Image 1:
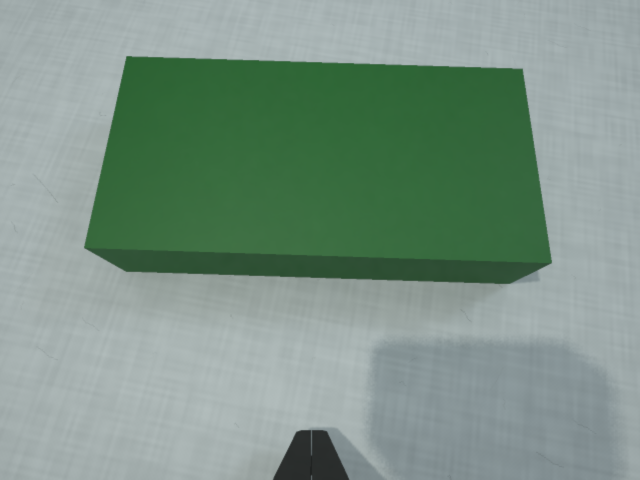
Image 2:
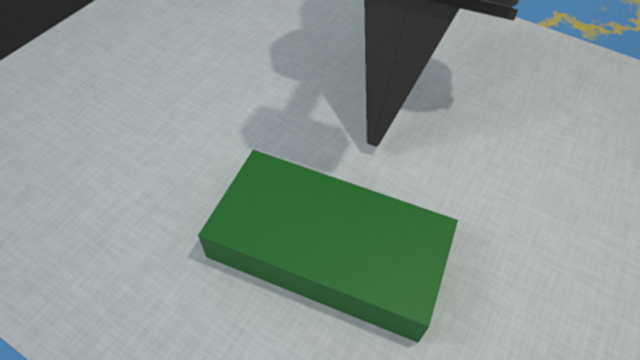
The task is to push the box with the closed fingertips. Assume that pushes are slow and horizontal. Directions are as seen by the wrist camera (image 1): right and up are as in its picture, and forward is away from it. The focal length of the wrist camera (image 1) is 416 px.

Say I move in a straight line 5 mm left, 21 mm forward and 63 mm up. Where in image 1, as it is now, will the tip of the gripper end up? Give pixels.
(298, 214)

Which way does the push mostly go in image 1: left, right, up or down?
up

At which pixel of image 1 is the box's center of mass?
(320, 171)

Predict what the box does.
It slides, and turns clockwise by about 5° (seen from above).

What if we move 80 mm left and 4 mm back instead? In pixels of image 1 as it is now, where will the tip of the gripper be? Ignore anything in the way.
(6, 446)

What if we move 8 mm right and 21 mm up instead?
(340, 363)

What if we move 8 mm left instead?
(282, 438)
